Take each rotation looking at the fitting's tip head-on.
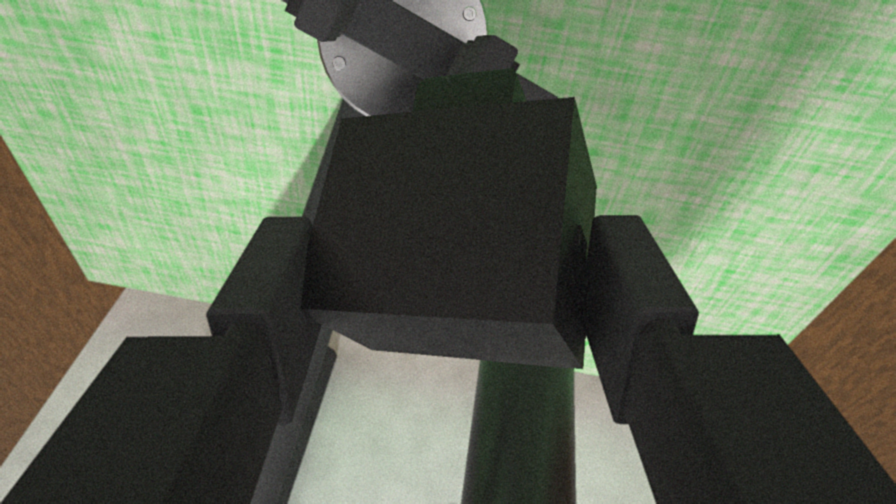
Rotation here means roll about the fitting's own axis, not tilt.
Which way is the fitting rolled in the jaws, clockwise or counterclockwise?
clockwise
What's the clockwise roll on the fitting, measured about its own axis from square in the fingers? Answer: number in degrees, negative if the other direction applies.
+20.1
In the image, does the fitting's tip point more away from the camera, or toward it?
away
